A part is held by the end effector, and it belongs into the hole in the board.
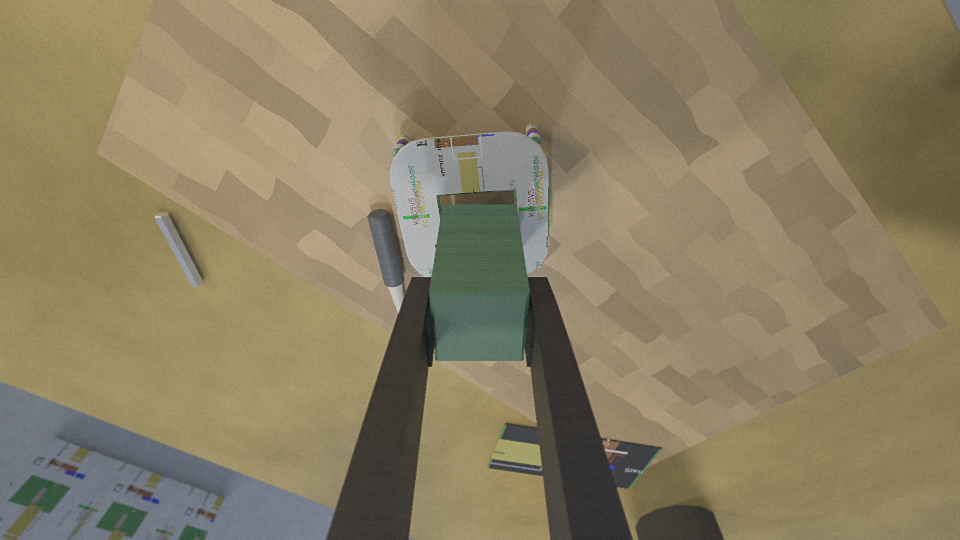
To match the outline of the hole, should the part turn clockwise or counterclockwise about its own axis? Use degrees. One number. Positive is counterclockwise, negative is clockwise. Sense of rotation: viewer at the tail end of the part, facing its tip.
5

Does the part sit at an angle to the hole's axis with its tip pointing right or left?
Left

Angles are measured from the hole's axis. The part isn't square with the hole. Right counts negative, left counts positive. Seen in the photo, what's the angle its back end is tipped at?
-2°

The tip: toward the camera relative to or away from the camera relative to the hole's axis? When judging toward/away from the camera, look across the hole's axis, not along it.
Away

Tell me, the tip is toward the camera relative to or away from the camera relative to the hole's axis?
Away

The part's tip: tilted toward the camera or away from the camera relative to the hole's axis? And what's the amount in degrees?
0 deg

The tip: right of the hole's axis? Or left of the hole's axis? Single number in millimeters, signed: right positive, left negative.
0.1

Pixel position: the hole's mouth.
[479, 227]

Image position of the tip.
[479, 234]

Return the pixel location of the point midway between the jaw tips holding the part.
[479, 293]

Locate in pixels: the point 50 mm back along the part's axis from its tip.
[479, 307]

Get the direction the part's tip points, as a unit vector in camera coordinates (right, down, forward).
[0.00, -0.59, 0.81]

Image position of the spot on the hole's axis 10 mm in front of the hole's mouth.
[479, 238]

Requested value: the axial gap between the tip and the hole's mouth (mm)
4.3 mm

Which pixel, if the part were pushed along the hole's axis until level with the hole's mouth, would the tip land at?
[479, 230]

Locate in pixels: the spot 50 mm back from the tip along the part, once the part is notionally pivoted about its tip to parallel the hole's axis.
[475, 306]
